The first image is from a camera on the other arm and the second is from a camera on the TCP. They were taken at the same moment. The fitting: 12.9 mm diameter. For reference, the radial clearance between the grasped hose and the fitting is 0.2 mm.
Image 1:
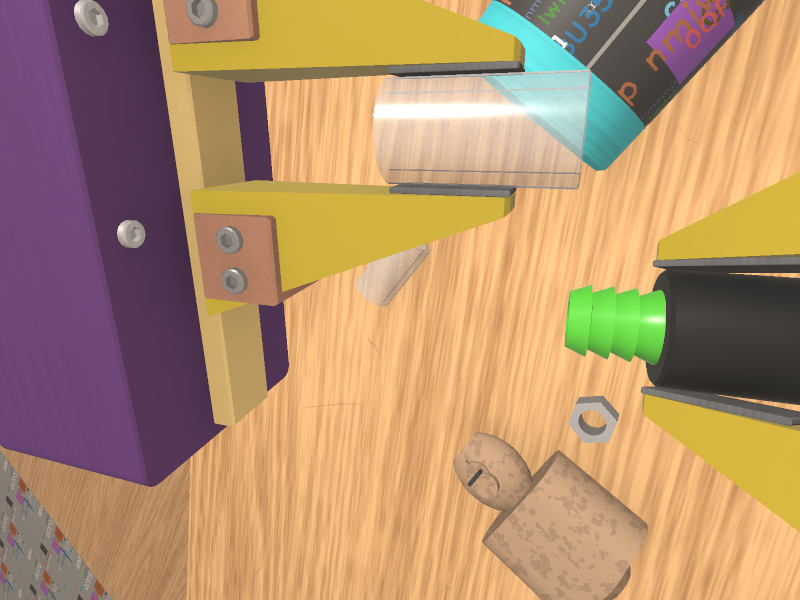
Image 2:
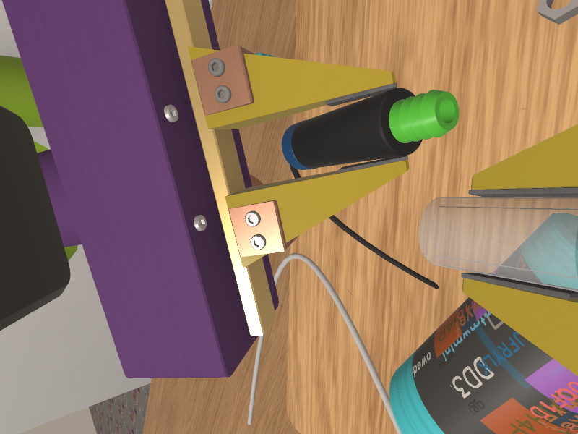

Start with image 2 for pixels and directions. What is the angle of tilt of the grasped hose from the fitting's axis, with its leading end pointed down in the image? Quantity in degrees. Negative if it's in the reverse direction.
0
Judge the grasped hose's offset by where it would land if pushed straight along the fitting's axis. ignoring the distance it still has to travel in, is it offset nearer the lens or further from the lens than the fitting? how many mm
nearer the lens, 5.4 mm
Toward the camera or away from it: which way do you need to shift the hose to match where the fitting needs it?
Away
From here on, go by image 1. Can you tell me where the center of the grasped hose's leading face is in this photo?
[584, 131]
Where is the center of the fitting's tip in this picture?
[567, 318]
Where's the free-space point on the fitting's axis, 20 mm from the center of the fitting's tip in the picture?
[458, 308]
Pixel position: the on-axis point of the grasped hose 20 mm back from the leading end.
[462, 132]
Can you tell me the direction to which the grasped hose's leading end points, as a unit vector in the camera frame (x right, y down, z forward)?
[0.95, 0.10, -0.30]
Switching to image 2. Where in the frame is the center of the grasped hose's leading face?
[440, 231]
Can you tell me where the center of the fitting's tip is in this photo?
[447, 111]
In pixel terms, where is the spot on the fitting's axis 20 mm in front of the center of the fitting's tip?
[528, 91]
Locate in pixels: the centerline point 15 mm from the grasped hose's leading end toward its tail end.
[497, 236]
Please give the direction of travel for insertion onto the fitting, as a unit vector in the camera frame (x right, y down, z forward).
[-0.51, -0.04, 0.86]
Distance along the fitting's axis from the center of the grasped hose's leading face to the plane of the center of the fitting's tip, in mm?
0.5 mm
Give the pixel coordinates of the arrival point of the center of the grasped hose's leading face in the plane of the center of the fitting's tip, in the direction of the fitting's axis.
[438, 231]
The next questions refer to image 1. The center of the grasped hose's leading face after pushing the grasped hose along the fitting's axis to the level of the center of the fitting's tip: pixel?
[587, 131]
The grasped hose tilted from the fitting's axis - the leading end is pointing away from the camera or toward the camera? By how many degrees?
1° toward
